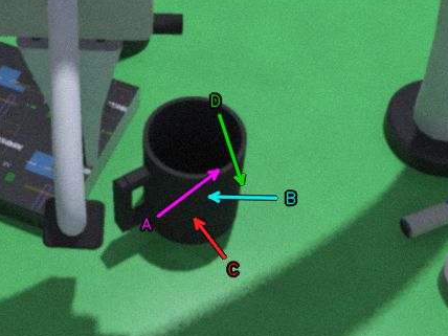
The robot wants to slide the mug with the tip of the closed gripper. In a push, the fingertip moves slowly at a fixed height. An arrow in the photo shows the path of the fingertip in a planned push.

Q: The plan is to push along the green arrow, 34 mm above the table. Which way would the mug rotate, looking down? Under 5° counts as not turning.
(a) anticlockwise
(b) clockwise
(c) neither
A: b
